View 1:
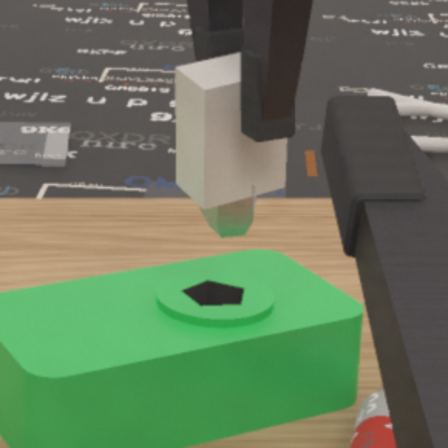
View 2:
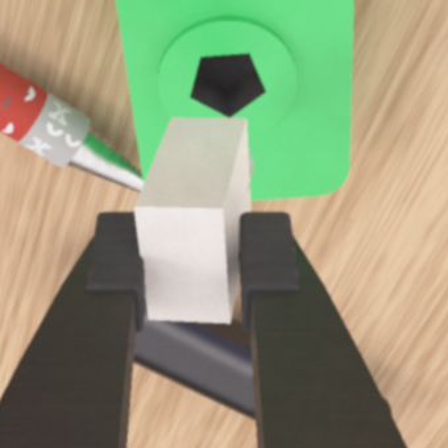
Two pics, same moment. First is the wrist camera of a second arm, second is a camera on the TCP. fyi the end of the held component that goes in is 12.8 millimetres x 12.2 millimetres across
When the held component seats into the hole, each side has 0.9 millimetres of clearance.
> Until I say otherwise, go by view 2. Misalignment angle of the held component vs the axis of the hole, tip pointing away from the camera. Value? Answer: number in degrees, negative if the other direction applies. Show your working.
Tip at [221, 141]
30 mm back along its center line: [194, 232]
If it were straight, that would be at [225, 250]
The difference has a component of 17.2 px towards the camera
At about 4.91 px/mm, that's 17.2 / 4.91 = 3.5 mm
Its rear end leans asin(3.5 / 30) = 7° that way, so its tip points away from the camera
=> 7
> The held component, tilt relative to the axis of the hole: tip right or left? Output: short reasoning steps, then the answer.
Tip at [221, 141]
30 mm back along its center line: [194, 232]
If it were straight, that would be at [225, 250]
The difference has a component of 30.4 px left
At about 6.47 px/mm, that's 30.4 / 6.47 = 4.7 mm
Its rear end leans asin(4.7 / 30) = 9° that way, so its tip points right
=> Right
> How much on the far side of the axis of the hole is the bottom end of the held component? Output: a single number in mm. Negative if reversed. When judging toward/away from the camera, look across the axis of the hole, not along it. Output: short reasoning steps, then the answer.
View 2: tip at [221, 141], hole at [227, 84]
View 1: tip at [229, 228], hole at [215, 293]
Let g be the gap along the axis, d the offset away from view 2's camera, and s the offset to the right in view 2
s ≈ -1.5 mm
In view 2 it looks 10.2 mm out along the axis: 0.51 g + 0.86 d + 0.01 s = 10.2
In view 1 it looks 14.7 mm out along the axis: 0.91 g + 0.2 d + 0.35 s = 14.7
Solving: g = 16.2 mm, d = 2.2 mm
=> 2.2
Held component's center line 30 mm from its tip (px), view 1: [231, 107]
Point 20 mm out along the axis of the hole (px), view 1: [218, 210]
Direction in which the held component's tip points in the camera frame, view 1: [0.03, 0.90, 0.44]
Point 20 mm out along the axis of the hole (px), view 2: [230, 142]
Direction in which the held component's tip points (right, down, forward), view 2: [0.16, -0.54, 0.83]
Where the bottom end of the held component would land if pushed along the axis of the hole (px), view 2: [219, 94]
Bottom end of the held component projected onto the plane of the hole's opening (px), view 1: [226, 294]
